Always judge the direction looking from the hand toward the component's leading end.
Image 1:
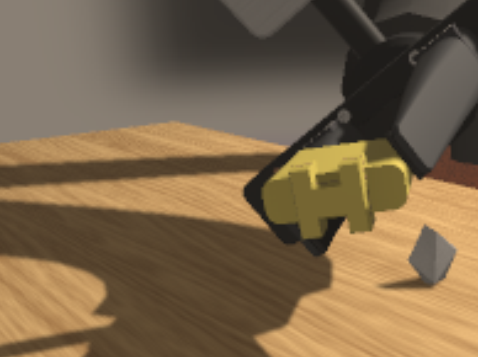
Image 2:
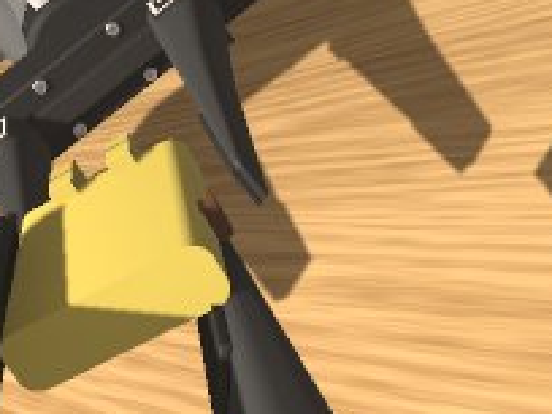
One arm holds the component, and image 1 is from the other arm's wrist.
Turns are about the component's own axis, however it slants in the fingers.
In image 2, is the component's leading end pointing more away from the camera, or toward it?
Away

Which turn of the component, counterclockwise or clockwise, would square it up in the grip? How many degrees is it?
Clockwise, 30°

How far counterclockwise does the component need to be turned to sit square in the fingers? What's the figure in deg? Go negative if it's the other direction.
-30
